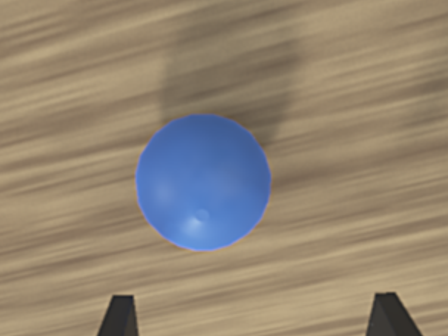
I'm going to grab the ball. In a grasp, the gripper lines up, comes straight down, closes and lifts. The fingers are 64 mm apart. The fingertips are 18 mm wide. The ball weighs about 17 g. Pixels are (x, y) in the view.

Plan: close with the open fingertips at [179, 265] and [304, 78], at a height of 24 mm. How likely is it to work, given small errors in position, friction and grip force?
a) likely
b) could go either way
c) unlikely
b
